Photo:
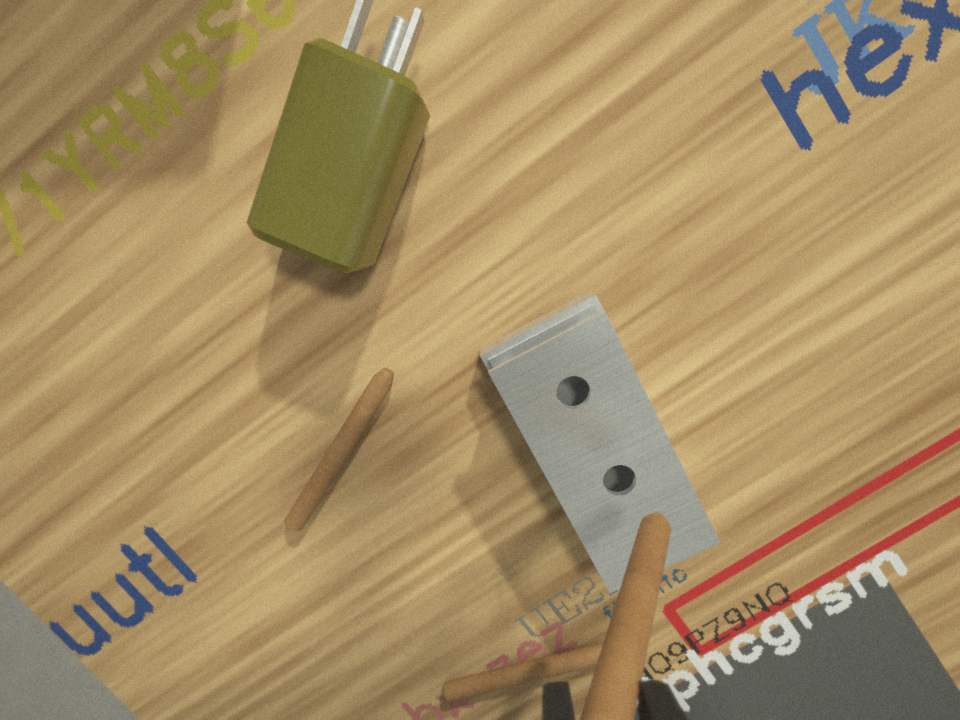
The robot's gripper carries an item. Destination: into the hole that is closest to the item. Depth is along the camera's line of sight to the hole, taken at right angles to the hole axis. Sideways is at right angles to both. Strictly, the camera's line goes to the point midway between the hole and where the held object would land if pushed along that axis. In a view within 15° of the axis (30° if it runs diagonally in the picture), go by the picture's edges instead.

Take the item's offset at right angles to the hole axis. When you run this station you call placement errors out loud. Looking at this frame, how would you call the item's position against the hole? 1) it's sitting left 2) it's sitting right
2
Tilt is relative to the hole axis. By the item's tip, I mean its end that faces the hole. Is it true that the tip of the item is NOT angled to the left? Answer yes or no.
yes
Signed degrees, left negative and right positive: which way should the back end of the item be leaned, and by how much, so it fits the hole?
+20°
